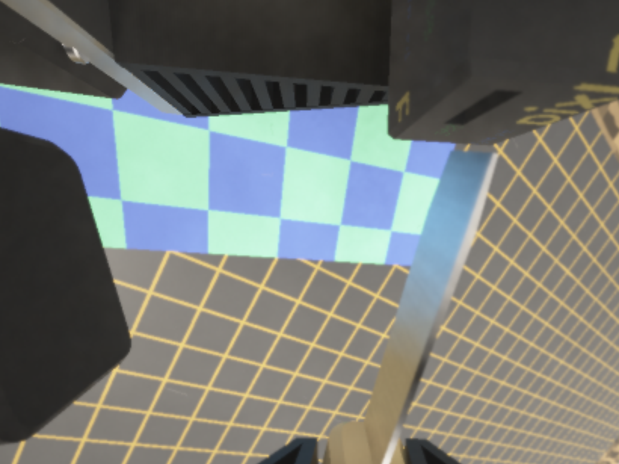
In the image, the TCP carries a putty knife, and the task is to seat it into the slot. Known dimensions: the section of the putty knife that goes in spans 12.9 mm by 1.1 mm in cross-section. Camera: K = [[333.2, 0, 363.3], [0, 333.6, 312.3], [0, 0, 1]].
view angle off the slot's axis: 76°
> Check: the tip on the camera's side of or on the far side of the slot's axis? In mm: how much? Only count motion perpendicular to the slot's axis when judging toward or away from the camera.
camera's side, 6.4 mm
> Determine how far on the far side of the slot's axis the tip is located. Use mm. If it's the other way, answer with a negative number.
-6.4
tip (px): (471, 151)
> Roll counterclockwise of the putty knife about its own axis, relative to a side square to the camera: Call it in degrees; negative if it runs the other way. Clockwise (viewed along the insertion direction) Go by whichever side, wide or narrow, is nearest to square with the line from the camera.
-25
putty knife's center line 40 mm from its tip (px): (385, 409)
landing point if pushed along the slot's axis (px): (477, 94)
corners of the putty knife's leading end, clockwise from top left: (450, 149), (493, 153), (498, 154), (454, 151)
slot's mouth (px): (477, 110)
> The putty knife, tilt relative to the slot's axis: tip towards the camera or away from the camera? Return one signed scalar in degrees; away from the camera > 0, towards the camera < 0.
-5
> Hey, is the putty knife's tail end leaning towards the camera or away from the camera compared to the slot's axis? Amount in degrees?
away, 5°
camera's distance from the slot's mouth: 5.3 cm
